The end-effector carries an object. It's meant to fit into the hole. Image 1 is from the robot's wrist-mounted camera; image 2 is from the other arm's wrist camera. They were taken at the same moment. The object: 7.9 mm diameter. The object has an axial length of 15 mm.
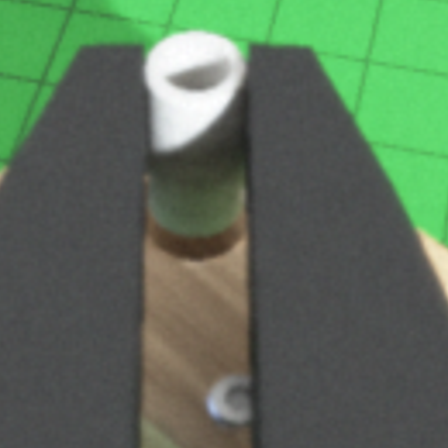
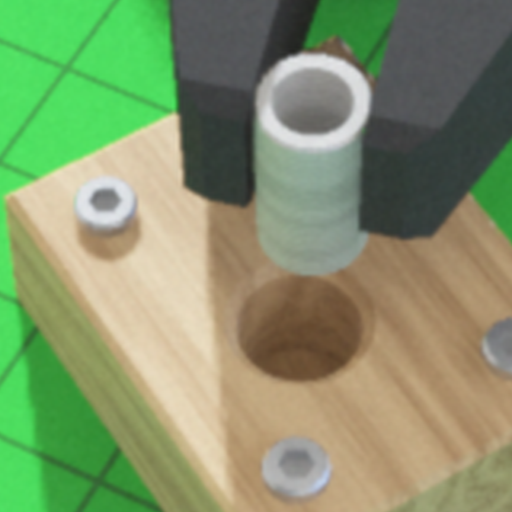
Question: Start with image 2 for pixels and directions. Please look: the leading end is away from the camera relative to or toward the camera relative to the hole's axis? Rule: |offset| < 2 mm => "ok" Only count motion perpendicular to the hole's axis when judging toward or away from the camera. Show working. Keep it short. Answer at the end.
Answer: Image 2: leading end at (312, 227), hole at (299, 320)
Image 1: leading end at (195, 199), hole at (195, 212)
Let g be the gap along the axis, d the offset away from image 2's camera, and s the offset to the right in image 2
s ≈ 0.8 mm
In image 2 it looks 6.5 mm out along the axis: 0.55 g + 0.83 d = 6.5
In image 1 it looks 1.0 mm out along the axis: 0.6 g - 0.78 d - 0.18 s = 1.0
Solving: g = 6.5 mm, d = 3.5 mm
Final answer: Away
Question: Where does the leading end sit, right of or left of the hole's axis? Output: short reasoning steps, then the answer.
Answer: Leading end at (312, 227), hole at (299, 320)
Gap along the axis ≈ 6.5 mm
Pushed straight in, it lands at (311, 280)
Its miss has a component of 11.3 px right
Scale that way ≈ 13.97 px/mm
Offset = 11.3 / 13.97 = 0.8 mm
Final answer: Right
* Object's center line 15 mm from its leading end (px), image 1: (195, 70)
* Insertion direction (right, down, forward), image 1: [0.01, 0.70, 0.72]
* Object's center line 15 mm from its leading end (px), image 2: (312, 105)
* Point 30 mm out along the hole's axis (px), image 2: (304, 56)
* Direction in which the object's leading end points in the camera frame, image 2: [-0.02, 0.60, 0.80]
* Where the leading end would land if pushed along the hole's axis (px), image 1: (195, 246)
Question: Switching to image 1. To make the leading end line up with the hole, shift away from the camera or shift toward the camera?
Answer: Away
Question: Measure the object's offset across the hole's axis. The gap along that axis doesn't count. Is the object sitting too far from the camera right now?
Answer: No
